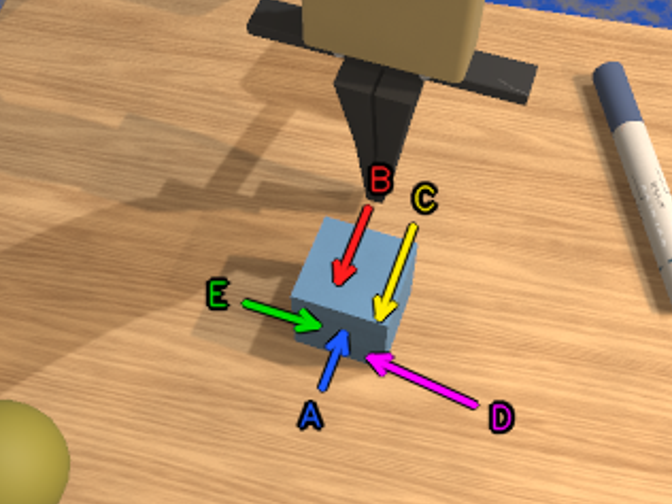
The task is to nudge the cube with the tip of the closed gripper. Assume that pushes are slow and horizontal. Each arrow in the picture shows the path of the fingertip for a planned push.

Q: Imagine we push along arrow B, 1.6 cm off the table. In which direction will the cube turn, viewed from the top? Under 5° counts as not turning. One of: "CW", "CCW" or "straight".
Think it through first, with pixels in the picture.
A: The push goes from [368, 208] to [338, 281].
In the picture, it goes mostly down.
The center of mass is at [354, 293]. Projected to the push's height, it's at [354, 299].
The push's line passes left of the center of mass.
Pushing down, left of the center of mass, turns it counterclockwise.
Answer: CCW
